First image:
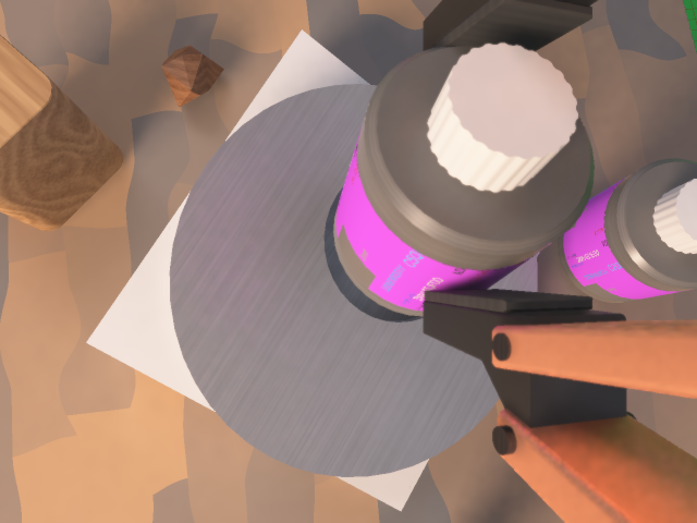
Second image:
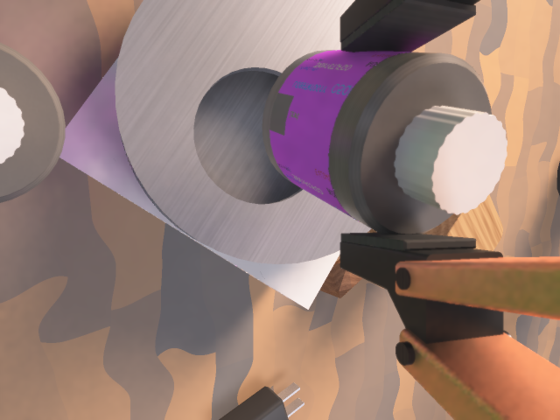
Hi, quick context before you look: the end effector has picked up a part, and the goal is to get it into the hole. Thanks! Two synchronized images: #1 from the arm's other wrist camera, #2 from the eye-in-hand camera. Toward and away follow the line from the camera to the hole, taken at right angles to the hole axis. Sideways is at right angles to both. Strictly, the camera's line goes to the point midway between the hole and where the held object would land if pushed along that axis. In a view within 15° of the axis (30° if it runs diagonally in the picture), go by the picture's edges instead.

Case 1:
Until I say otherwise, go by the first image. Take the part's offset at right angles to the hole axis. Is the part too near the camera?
Yes
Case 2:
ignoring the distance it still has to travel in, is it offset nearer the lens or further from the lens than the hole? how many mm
nearer the lens, 11.3 mm
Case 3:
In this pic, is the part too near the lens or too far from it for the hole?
Too near
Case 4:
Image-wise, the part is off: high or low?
High
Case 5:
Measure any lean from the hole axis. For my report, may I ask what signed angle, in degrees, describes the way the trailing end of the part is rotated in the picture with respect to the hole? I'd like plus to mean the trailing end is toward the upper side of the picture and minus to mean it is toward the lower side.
+20°
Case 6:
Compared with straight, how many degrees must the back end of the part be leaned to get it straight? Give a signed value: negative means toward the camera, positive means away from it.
+8°
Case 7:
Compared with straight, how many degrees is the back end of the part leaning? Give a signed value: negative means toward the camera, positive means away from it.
-8°
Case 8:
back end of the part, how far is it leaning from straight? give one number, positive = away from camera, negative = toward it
-8°
